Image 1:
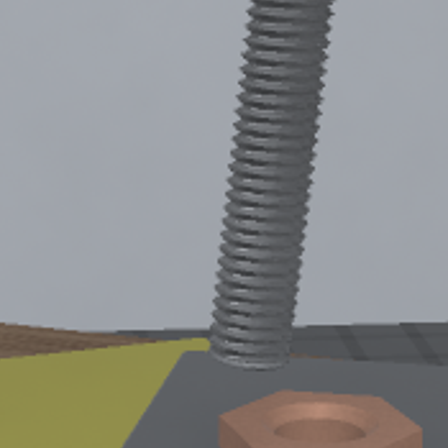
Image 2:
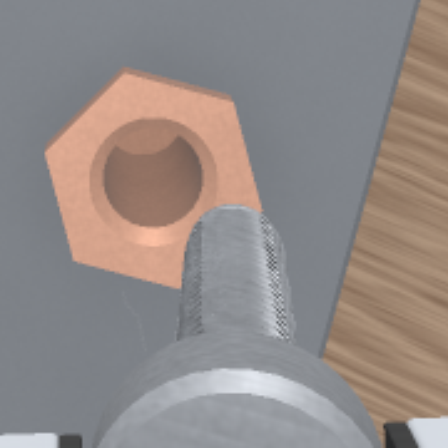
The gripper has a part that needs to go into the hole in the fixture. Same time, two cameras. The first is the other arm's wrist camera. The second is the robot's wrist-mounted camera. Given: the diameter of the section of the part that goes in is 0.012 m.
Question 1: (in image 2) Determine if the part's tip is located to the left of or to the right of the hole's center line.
Right

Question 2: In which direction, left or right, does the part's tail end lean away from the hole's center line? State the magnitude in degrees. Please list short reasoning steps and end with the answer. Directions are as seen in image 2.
Tip at (234, 251)
30 mm back along its center line: (235, 346)
If it were straight, that would be at (267, 350)
The difference has a component of 29.9 px left
At about 10.26 px/mm, that's 29.9 / 10.26 = 2.9 mm
Its tail end leans asin(2.9 / 30) = 6° that way, so its tip points right
Answer: Left, 6 deg

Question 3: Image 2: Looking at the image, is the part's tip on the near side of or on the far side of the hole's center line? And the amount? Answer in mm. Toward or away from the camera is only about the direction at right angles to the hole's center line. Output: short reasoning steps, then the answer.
Image 2: tip at (234, 251), hole at (153, 181)
Image 1: tip at (248, 357), hole at (320, 422)
Let g be the gap along the axis, d the offset away from image 2's camera, and s the offset to the right in image 2
s ≈ 7.6 mm
In image 2 it looks 9.6 mm out along the axis: 0.26 g + 0.96 d - 0.08 s = 9.6
In image 1 it looks 8.8 mm out along the axis: 0.94 g + 0.32 d - 0.13 s = 8.8
Solving: g = 7.5 mm, d = 8.6 mm
Answer: Far side, 8.6 mm

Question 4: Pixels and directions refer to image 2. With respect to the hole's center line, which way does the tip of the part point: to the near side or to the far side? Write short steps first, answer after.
Tip at (234, 251)
30 mm back along its center line: (235, 346)
If it were straight, that would be at (267, 350)
The difference has a component of 10.9 px to the near side
At about 10.19 px/mm, that's 10.9 / 10.19 = 1.1 mm
Its tail end leans asin(1.1 / 30) = 2° that way, so its tip points to the far side
Answer: Far side

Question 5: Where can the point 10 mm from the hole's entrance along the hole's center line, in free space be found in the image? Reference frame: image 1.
(321, 353)

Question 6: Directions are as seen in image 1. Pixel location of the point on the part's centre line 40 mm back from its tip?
(282, 76)

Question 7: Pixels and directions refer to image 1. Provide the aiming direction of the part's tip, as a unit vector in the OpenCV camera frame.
[-0.11, 0.95, 0.29]

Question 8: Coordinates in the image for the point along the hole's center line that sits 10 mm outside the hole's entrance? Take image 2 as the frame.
(157, 204)

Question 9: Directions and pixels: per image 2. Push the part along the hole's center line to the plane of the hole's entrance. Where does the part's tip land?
(228, 232)

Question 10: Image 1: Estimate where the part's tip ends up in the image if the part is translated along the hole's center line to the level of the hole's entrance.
(247, 408)

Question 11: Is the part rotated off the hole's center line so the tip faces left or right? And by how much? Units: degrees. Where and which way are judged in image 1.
Left, 6 deg
